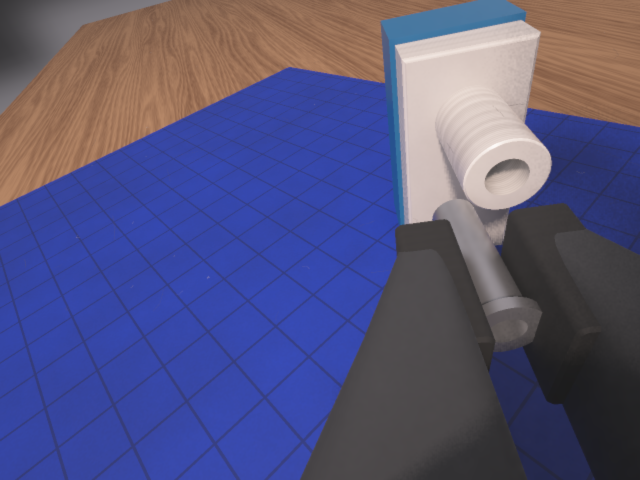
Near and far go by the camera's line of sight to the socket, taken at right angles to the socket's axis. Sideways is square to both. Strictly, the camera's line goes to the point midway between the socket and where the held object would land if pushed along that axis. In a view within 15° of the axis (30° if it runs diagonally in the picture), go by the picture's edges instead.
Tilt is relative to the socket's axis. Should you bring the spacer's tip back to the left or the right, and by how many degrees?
The right, 2°
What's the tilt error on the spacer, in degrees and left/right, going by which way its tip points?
2° left
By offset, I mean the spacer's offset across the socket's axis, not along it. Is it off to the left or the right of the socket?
left
